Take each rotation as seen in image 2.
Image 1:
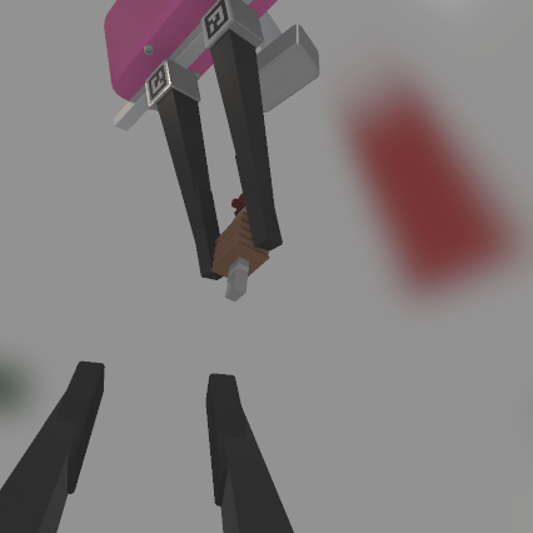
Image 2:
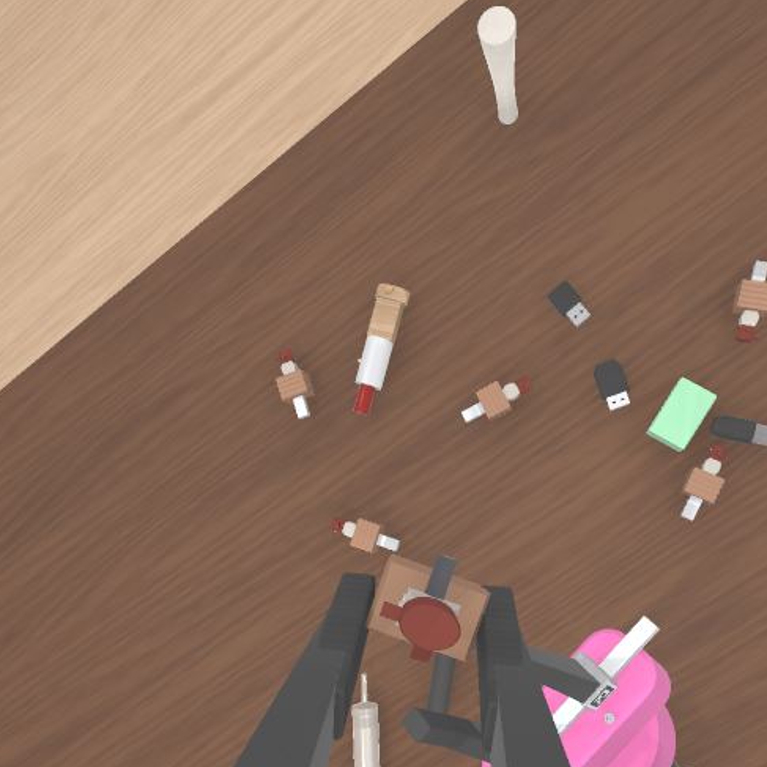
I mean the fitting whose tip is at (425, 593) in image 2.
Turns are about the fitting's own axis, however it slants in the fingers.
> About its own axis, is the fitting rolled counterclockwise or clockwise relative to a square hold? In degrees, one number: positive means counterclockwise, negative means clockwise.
-14

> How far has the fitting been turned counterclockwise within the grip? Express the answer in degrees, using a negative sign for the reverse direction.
-14
